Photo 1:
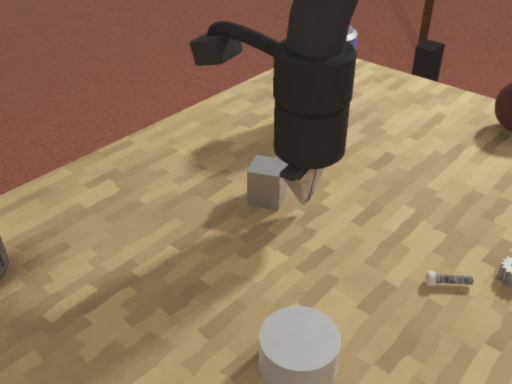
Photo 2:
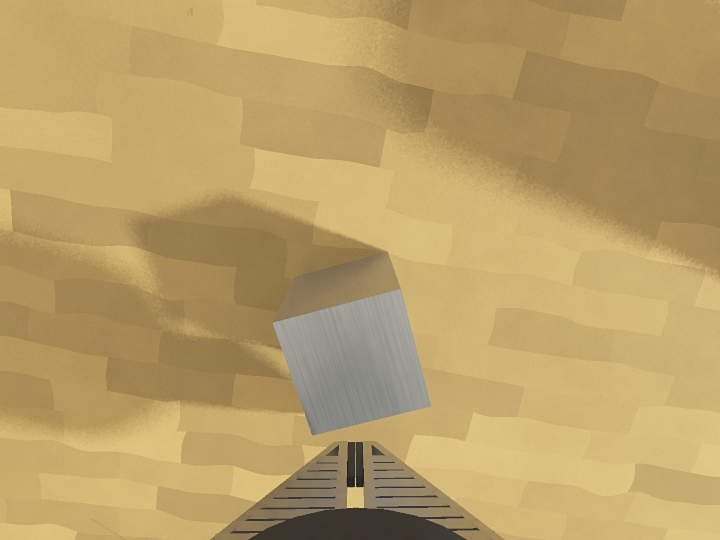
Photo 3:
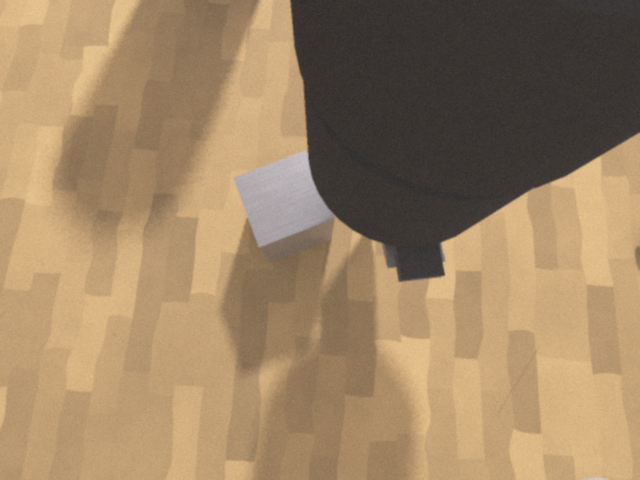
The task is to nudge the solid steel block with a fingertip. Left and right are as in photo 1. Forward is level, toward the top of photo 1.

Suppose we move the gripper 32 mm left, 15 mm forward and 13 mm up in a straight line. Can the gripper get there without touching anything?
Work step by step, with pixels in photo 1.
Path of the gripper's tip: [306, 201] to [273, 181]
Height above the table: 14 mm to 27 mm
After 20 mm, a finger hits the solid steel block at [279, 176].
Answer: No
